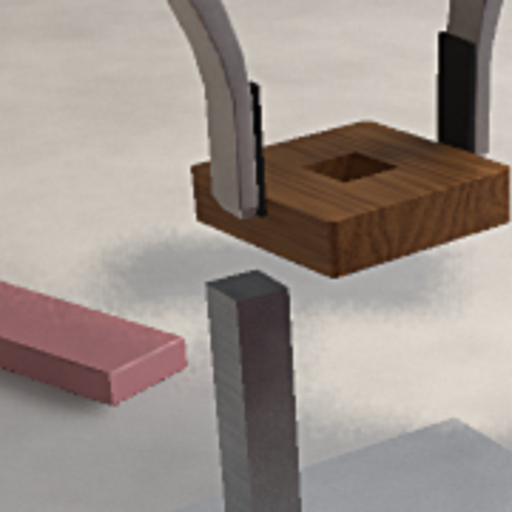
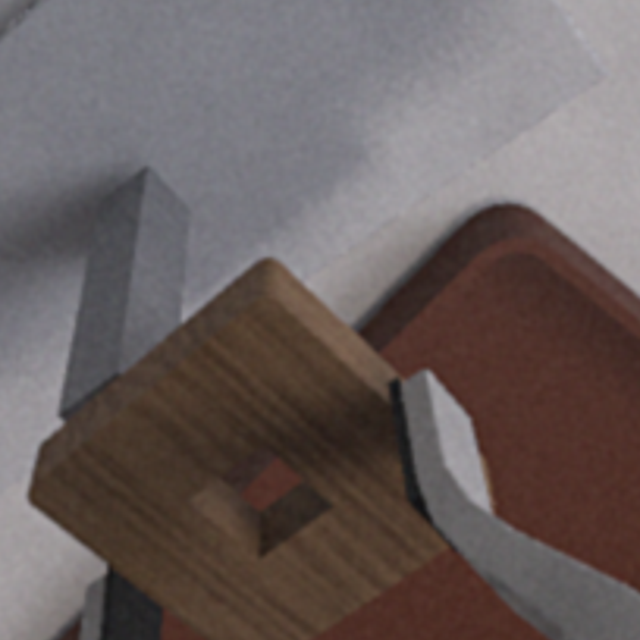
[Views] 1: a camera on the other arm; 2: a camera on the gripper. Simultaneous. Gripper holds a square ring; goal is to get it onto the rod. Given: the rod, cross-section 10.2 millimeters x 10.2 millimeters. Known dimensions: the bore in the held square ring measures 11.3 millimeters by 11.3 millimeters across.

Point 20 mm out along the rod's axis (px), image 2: (101, 524)
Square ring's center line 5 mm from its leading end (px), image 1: (351, 190)
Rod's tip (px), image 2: (115, 420)
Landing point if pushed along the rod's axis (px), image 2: (261, 405)
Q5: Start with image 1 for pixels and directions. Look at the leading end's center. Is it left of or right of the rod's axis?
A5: Right
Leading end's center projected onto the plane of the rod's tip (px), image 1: (354, 282)
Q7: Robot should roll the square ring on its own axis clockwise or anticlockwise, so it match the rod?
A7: clockwise
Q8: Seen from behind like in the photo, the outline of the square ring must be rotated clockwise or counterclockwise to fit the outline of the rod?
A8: clockwise
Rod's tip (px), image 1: (247, 285)
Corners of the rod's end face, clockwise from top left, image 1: (205, 282), (257, 269), (289, 287), (236, 301)
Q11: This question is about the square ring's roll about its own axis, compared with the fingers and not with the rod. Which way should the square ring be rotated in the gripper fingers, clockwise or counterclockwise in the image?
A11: Clockwise
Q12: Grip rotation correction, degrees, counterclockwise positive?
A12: -5°
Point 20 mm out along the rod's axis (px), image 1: (238, 166)
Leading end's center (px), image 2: (261, 457)
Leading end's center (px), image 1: (352, 221)
